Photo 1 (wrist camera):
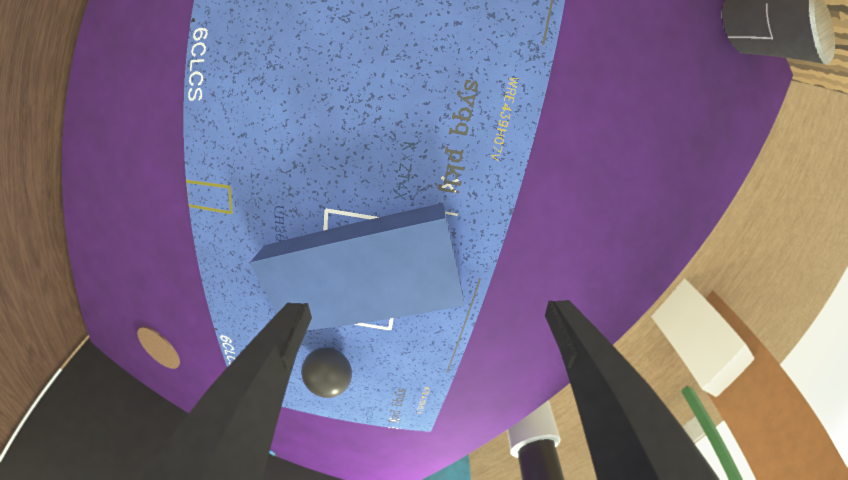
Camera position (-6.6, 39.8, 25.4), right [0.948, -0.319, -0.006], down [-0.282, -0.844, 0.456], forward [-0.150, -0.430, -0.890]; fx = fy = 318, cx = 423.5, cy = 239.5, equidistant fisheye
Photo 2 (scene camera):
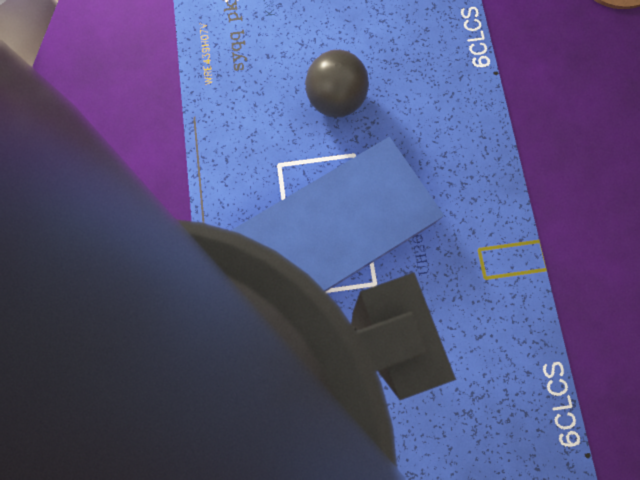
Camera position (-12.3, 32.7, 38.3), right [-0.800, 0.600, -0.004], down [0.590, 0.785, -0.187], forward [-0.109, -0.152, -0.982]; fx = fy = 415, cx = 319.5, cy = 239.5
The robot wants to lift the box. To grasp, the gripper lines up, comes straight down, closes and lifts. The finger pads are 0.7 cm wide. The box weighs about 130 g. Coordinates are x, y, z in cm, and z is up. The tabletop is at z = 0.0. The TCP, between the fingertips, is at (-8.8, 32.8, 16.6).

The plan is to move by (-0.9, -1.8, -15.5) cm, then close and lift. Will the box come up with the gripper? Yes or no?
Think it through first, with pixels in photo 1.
Open fingertips: (370, 207) and (477, 206)
Their height above the table: 1.1 cm
Way in: clear.
The fingers overlap it by 2.2 cm from their tips.
They meet a corner or a slope.
That's too steep for friction to hold.
Answer: No

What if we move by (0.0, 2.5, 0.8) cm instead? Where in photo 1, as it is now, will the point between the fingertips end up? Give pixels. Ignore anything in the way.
(401, 268)

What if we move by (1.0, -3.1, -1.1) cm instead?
(473, 342)
